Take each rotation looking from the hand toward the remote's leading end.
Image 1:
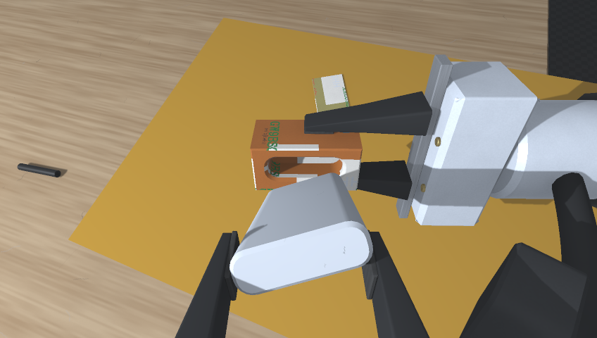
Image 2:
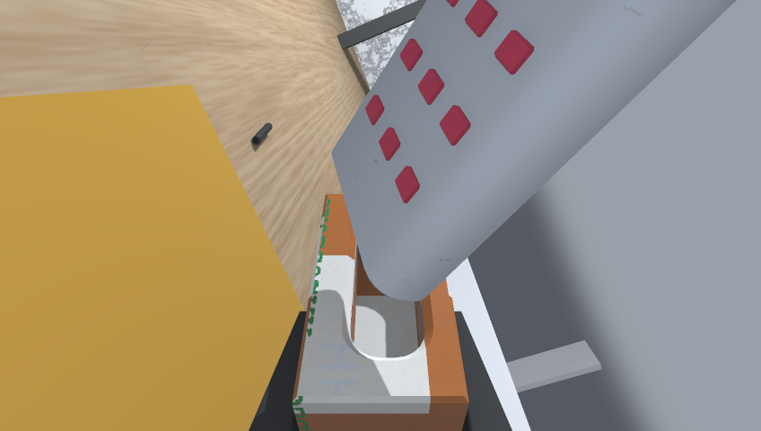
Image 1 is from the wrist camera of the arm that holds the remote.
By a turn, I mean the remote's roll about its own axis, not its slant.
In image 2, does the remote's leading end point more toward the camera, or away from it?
away
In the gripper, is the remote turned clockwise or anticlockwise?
anticlockwise
